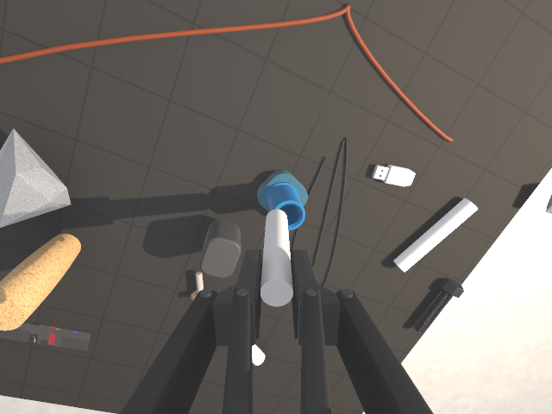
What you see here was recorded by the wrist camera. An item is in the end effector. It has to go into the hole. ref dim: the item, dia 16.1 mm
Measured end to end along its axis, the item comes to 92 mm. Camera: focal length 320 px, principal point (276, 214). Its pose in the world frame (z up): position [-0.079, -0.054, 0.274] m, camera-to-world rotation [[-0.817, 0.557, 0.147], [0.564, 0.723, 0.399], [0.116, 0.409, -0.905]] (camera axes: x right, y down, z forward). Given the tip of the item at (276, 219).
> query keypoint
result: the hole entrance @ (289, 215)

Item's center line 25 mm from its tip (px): (276, 233)
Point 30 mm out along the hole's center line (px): (295, 233)
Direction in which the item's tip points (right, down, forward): [0.00, -0.38, 0.93]
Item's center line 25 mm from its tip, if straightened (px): (280, 234)
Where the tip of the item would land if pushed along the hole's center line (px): (275, 216)
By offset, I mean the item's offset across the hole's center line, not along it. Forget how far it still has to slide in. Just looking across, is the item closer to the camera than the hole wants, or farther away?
closer
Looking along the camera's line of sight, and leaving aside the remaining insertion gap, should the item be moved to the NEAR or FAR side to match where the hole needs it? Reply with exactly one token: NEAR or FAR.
FAR
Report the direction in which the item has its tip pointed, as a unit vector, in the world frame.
[-0.07, 0.10, -0.99]
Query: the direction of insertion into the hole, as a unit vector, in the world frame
[0.00, 0.00, -1.00]
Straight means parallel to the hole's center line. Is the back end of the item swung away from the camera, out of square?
No
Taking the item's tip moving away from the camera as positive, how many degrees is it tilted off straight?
4°
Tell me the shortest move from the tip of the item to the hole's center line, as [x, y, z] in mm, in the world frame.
[-8.4, 6.0, 0.0]
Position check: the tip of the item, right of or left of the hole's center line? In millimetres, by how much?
10 mm left
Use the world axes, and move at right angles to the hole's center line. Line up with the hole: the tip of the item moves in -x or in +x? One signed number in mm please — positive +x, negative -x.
-8
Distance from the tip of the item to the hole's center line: 10 mm
